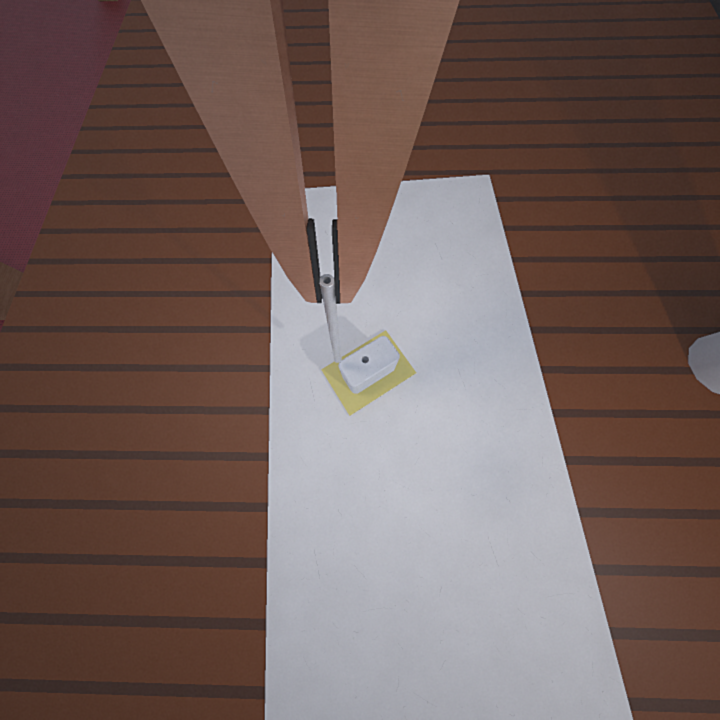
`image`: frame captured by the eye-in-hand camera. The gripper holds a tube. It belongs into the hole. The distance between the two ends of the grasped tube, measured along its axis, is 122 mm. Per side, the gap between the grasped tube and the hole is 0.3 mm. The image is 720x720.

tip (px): (337, 359)
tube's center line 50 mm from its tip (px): (334, 339)
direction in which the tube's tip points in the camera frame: [-0.04, 0.26, 0.96]
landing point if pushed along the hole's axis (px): (339, 364)
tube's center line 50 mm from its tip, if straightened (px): (330, 339)
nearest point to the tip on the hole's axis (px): (365, 353)

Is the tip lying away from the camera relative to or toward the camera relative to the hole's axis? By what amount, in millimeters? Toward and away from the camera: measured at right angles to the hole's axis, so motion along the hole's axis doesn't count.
toward, 0.8 mm
